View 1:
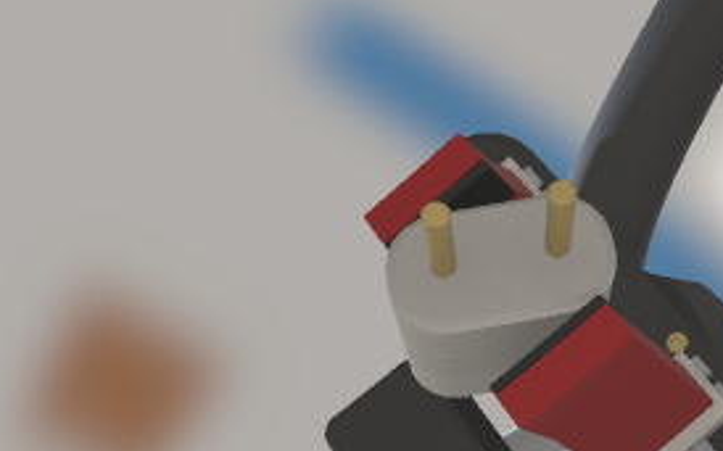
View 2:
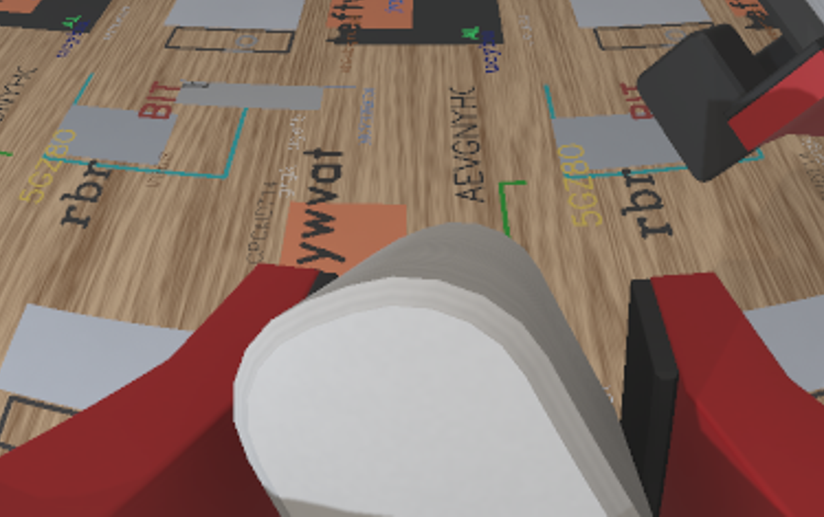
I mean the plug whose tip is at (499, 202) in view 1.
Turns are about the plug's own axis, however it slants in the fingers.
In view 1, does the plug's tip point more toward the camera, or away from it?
toward

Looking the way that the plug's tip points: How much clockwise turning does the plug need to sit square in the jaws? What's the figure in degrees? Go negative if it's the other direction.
26

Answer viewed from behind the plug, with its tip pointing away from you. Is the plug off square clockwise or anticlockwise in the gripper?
anticlockwise
